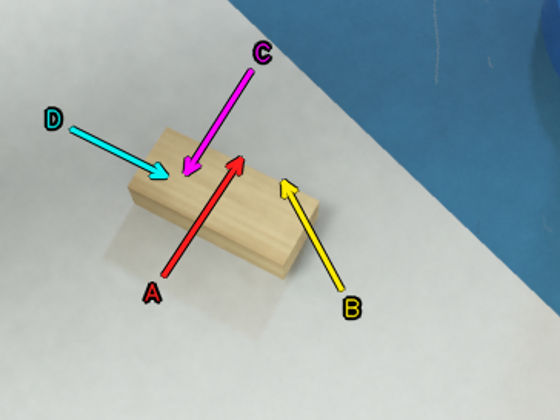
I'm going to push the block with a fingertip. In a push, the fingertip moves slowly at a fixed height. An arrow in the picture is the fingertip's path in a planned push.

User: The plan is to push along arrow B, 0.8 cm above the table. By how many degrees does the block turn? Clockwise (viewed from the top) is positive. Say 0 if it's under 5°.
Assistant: -31
